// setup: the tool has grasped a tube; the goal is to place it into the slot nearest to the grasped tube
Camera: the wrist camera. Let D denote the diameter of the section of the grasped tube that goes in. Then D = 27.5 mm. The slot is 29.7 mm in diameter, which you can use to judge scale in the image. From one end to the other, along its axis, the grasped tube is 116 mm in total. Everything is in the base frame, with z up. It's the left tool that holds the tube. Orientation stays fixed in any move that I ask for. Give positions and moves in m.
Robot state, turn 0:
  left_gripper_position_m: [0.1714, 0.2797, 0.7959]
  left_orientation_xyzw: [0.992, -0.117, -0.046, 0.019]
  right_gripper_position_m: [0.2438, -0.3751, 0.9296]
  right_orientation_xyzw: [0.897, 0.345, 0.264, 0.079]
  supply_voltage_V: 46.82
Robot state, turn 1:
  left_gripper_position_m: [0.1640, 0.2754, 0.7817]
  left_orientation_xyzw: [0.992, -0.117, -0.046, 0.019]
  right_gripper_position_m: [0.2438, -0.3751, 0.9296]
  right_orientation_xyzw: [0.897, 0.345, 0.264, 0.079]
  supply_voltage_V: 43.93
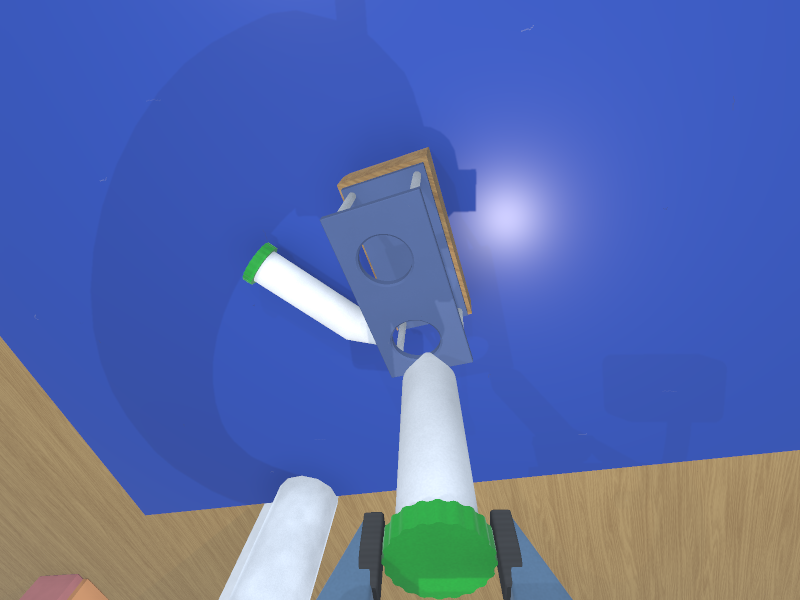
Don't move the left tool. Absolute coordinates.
[0.1640, 0.2754, 0.7817]
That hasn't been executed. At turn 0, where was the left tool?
[0.1714, 0.2797, 0.7959]
